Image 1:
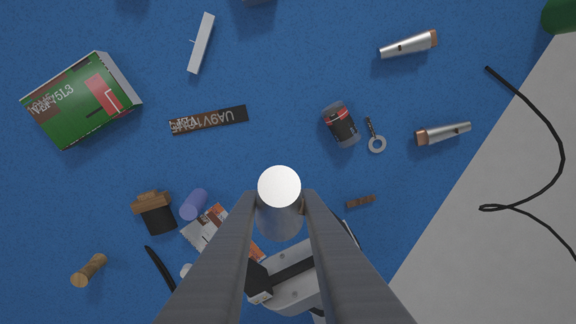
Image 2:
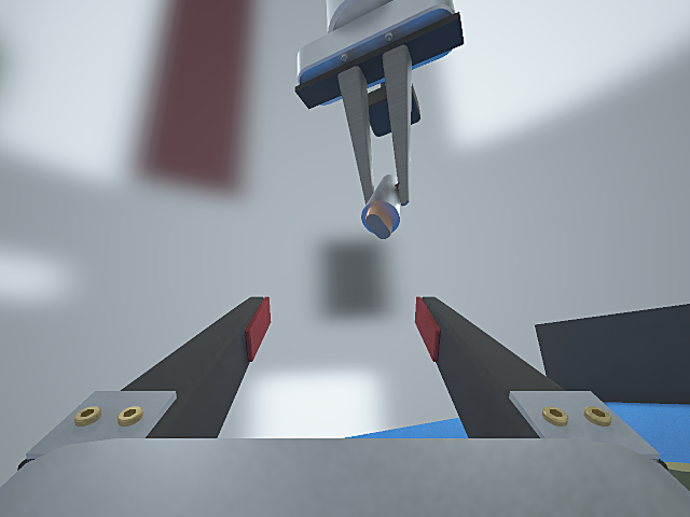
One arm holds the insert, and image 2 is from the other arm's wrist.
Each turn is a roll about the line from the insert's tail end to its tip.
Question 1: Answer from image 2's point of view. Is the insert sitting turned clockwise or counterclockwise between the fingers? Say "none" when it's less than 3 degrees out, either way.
counterclockwise

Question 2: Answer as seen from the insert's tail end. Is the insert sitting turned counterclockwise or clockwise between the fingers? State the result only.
clockwise

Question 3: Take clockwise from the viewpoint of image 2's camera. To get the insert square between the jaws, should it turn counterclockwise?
no

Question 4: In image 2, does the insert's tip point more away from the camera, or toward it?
toward
